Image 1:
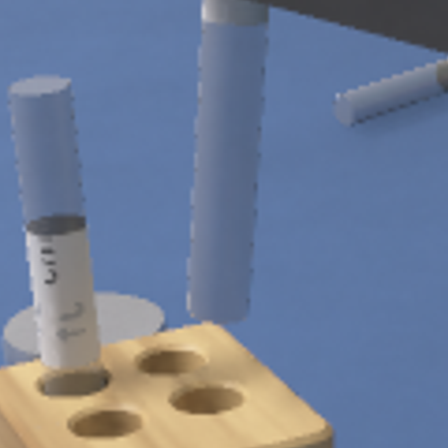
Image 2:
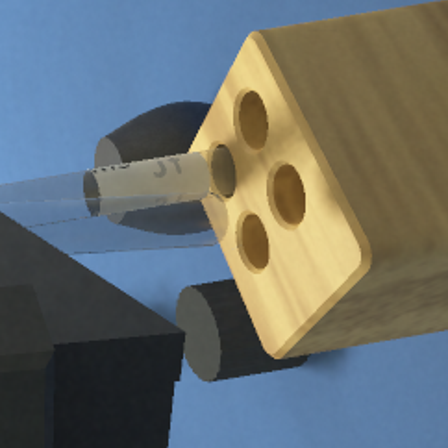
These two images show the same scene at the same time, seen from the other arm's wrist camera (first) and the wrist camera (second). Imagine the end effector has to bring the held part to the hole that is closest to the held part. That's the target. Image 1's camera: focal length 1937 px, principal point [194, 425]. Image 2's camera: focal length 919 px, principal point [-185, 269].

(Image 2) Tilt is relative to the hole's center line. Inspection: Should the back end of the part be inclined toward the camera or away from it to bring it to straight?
The back end should be inclined 7° away from the camera.
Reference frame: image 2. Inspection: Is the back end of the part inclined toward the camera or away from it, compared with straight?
The back end is inclined 7° toward the camera.
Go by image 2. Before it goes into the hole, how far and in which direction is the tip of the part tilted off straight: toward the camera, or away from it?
7° away from the camera
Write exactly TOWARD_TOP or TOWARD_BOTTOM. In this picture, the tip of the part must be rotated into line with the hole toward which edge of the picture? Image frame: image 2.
TOWARD_TOP
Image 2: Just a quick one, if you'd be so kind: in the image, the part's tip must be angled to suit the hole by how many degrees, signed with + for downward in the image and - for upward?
-6°
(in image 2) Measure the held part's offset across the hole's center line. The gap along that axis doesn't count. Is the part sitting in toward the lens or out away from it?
in
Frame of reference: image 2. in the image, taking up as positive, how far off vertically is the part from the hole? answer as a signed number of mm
-1.8 mm
